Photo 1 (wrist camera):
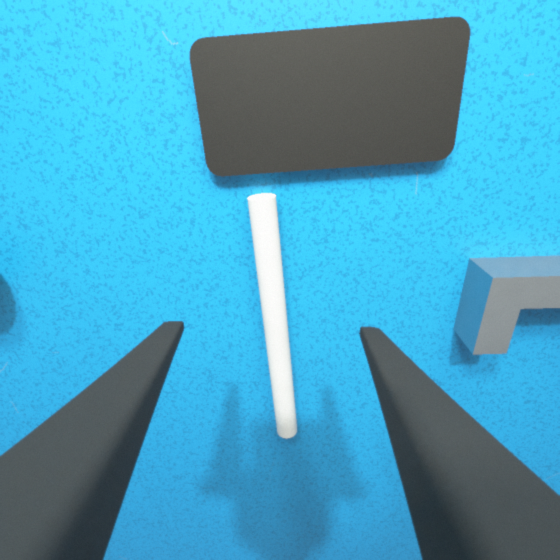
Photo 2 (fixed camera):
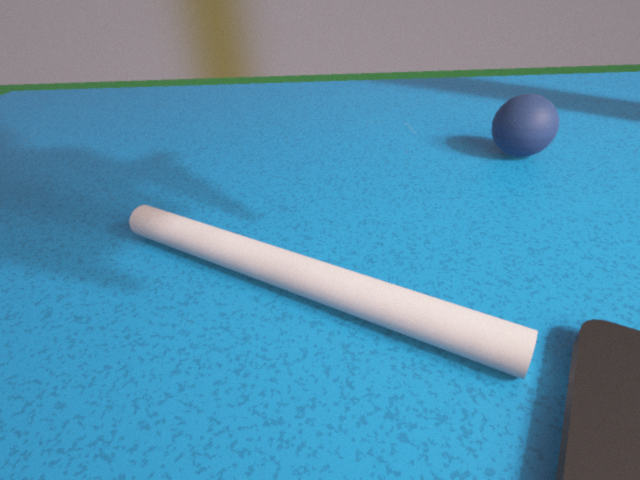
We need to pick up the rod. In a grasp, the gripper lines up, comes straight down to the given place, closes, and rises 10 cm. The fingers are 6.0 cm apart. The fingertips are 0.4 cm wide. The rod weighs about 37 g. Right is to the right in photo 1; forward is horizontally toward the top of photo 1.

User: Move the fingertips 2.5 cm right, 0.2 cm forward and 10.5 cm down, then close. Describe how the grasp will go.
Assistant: A finger hits the rod on the way in.

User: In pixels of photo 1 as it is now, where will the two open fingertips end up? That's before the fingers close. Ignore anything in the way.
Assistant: (267, 224) and (366, 227)

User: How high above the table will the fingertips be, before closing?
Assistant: 0.8 cm

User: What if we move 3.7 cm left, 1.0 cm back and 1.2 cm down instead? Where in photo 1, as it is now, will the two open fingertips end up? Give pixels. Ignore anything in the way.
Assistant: (97, 329) and (254, 333)

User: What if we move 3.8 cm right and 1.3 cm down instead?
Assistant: (293, 306) and (453, 311)

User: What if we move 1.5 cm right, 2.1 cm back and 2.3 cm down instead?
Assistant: (238, 335) and (379, 339)

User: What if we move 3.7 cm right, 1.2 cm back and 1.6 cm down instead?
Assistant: (291, 327) and (441, 331)
